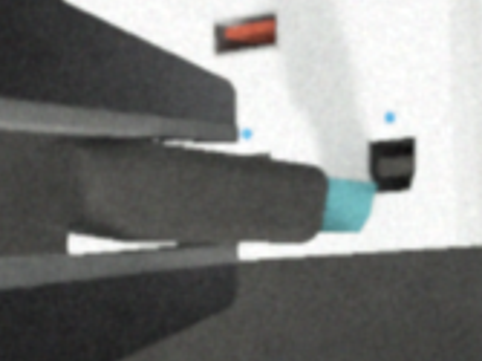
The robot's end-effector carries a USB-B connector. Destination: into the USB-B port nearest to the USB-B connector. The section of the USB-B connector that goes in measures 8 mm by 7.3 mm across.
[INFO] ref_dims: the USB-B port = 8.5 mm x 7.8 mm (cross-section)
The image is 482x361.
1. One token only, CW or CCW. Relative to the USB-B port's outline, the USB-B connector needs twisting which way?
CCW
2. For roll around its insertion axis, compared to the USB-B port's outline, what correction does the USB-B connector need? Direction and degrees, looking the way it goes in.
Counterclockwise 11°
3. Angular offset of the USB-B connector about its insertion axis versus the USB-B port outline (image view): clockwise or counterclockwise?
clockwise
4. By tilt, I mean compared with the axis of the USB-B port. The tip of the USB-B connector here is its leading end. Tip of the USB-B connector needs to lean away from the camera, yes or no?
No
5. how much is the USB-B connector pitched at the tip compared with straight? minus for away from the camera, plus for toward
-12°
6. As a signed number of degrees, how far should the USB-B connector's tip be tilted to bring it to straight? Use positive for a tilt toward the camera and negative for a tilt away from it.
+12°
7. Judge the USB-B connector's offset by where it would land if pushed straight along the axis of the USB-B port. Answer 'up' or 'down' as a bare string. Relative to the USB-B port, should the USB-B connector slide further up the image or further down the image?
up
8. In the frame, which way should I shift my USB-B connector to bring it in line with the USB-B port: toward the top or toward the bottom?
top
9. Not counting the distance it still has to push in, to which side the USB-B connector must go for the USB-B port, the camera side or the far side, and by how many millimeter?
To the camera side, 5.4 mm.
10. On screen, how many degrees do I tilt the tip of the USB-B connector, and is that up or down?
2°, up
